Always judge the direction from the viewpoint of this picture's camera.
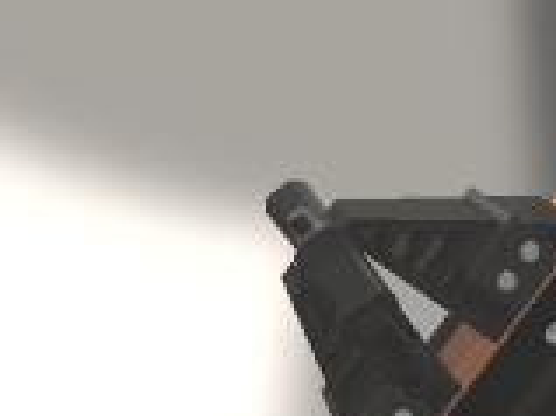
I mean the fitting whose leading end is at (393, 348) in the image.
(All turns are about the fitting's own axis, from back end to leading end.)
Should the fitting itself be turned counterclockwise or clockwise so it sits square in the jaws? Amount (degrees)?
18 degrees counterclockwise
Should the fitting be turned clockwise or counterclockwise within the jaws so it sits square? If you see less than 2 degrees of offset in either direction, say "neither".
Counterclockwise
